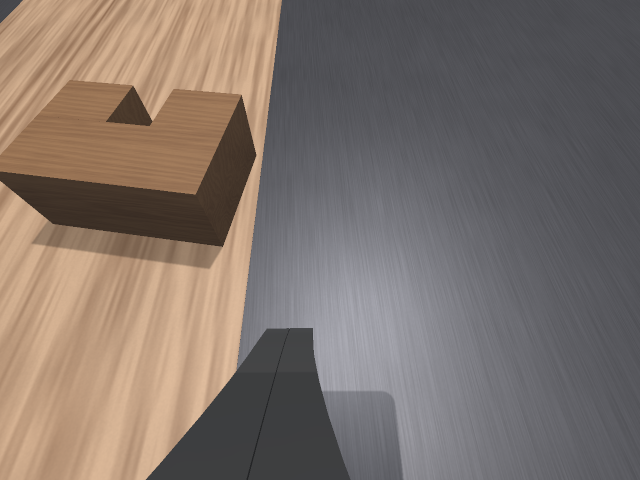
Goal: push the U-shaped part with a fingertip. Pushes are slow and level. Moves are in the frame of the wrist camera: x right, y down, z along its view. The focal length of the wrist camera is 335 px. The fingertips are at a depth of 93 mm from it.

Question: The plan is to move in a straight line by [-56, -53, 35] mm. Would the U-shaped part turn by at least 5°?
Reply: Yes
